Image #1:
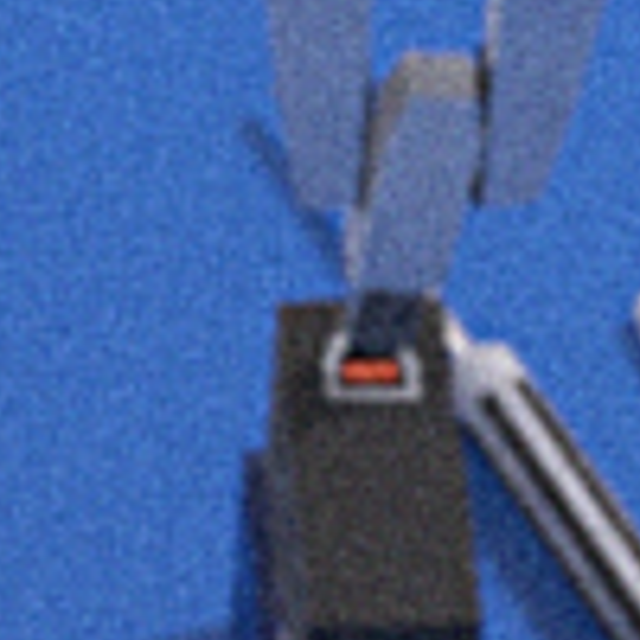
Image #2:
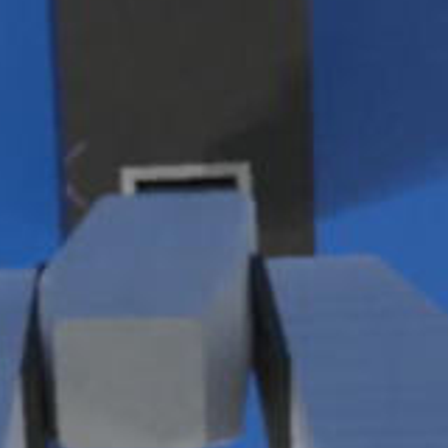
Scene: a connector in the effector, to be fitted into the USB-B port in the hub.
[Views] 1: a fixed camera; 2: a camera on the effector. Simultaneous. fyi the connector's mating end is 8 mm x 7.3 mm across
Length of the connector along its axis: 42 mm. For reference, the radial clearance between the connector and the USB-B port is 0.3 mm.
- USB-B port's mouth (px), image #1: [370, 366]
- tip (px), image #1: [375, 329]
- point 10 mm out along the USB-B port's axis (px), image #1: [376, 308]
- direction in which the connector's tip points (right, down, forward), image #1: [-0.12, 0.68, 0.72]
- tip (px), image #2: [189, 232]
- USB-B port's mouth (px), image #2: [187, 224]
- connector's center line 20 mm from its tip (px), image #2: [166, 290]
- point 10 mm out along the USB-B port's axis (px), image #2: [191, 248]
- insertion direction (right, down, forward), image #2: [0.01, -0.18, 0.98]
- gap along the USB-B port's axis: 7.2 mm
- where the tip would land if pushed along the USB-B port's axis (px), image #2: [186, 215]
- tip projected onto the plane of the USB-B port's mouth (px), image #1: [371, 370]
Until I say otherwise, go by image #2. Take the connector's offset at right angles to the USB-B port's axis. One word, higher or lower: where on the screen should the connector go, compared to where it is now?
lower
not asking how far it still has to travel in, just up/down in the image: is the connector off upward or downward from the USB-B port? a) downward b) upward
b
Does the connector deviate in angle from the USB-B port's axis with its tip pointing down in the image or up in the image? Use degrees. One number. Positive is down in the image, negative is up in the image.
0
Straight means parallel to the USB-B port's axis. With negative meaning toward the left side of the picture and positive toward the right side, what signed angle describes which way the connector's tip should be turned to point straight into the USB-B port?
-6°
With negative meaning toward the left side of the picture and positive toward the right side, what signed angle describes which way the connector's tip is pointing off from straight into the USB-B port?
+6°
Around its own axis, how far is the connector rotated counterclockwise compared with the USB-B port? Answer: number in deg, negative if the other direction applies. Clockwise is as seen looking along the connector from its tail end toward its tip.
0
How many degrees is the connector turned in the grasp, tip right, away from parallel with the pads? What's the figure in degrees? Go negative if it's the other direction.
6
